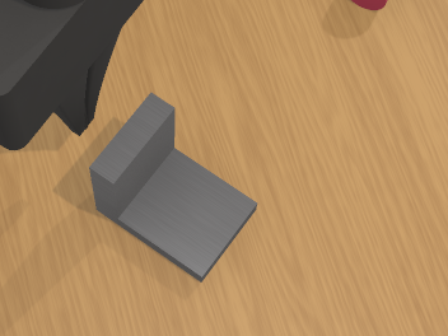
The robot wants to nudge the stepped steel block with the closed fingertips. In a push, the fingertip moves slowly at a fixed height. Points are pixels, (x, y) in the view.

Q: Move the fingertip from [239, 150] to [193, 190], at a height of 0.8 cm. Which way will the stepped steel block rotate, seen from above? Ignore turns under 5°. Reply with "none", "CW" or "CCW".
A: CW
